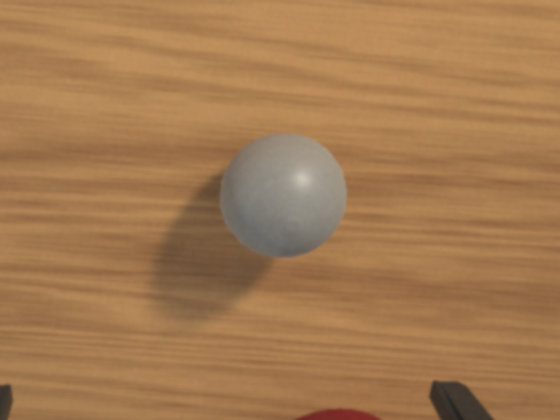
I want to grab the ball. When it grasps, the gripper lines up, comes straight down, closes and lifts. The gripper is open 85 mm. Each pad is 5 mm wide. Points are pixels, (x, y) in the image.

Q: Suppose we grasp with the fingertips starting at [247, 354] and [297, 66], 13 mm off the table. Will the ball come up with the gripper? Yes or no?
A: Yes
